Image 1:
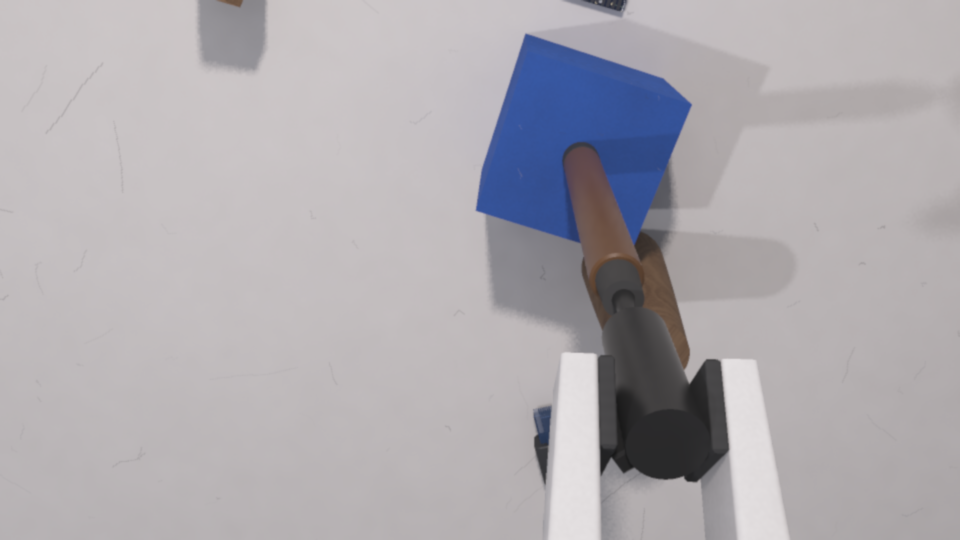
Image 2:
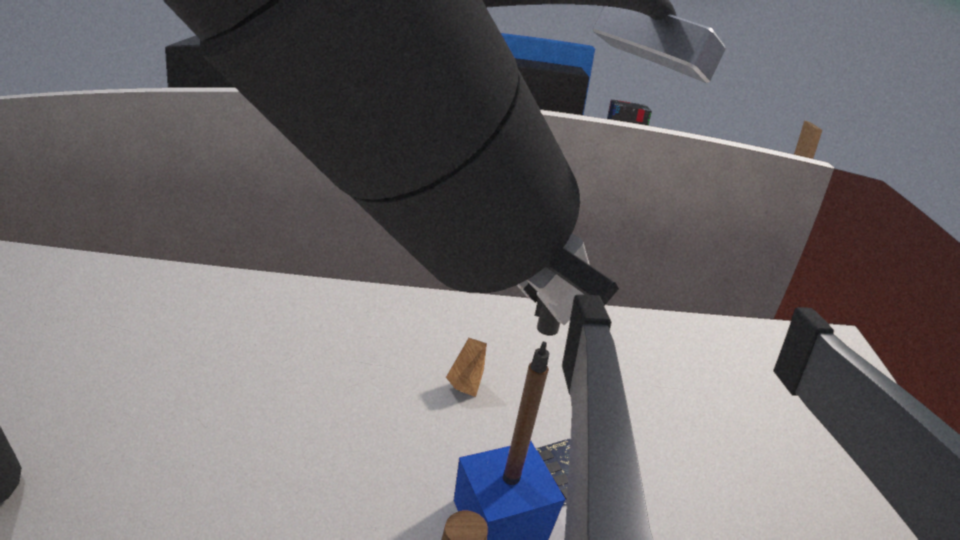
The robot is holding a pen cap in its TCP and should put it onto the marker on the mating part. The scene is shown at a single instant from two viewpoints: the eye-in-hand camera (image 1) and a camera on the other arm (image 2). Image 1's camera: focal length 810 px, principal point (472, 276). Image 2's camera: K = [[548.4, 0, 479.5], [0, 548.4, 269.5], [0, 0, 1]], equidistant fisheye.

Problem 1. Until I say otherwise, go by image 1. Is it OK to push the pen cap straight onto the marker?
Yes. It's lined up and straight, so push it straight on.
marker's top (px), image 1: (627, 314)
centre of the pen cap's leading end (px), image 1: (634, 336)
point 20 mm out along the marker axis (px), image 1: (642, 363)
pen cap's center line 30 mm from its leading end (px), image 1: (661, 425)
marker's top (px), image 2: (544, 342)
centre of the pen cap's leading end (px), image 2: (547, 329)
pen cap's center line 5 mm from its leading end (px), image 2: (549, 321)
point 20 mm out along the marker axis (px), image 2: (551, 313)
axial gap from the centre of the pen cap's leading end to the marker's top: 9.4 mm
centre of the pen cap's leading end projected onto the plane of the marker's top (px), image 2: (544, 342)
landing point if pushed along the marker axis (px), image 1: (627, 314)
